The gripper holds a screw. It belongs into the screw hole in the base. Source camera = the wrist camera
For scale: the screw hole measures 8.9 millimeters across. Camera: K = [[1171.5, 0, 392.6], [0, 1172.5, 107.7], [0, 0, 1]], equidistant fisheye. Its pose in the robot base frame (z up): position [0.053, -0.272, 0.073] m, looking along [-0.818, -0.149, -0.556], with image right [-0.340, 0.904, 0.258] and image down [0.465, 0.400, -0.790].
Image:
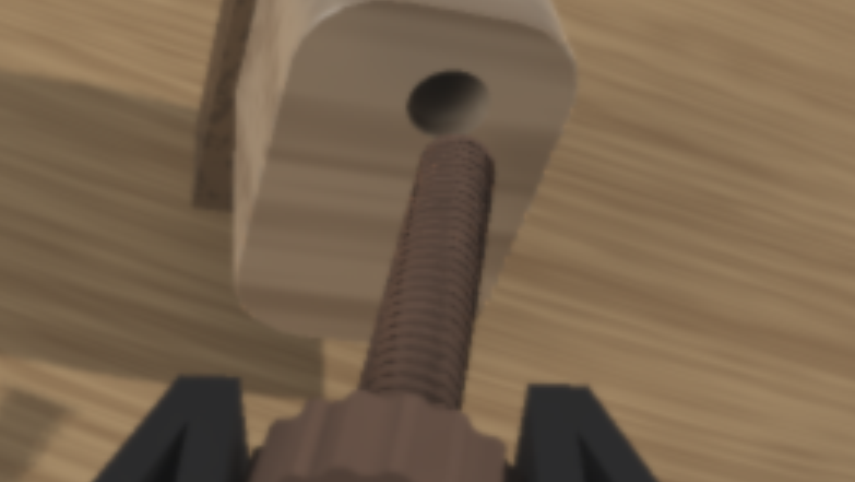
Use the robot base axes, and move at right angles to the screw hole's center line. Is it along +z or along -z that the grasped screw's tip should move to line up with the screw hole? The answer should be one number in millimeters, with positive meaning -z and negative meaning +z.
-2.8

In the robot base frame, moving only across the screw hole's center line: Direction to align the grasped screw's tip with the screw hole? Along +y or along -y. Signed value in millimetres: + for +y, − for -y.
-0.8

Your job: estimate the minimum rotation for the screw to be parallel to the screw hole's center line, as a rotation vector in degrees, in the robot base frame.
[-3, 7, 16]

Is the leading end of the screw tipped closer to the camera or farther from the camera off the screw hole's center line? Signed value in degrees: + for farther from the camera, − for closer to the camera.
14

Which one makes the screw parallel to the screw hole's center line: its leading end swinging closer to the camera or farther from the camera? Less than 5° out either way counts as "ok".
closer

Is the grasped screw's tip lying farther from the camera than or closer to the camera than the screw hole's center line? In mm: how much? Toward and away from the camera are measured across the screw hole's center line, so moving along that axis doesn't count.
2.8 mm farther

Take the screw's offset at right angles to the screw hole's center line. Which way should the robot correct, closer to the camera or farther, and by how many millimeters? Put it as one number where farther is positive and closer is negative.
-2.8 mm

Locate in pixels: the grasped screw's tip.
(457,166)

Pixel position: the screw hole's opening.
(448,105)

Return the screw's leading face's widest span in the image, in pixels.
76

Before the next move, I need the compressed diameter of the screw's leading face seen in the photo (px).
66

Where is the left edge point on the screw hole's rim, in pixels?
(407,115)

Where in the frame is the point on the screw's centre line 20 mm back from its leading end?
(435,273)

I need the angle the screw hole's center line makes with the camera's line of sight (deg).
37

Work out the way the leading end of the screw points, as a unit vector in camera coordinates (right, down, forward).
[0.14, -0.42, 0.90]

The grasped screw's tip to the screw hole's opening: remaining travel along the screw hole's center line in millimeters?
6.5 mm

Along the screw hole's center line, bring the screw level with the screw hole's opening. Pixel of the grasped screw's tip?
(449,127)

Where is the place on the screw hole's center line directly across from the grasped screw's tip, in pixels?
(457,144)

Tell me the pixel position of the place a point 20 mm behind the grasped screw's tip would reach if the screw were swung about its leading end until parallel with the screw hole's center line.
(489,309)
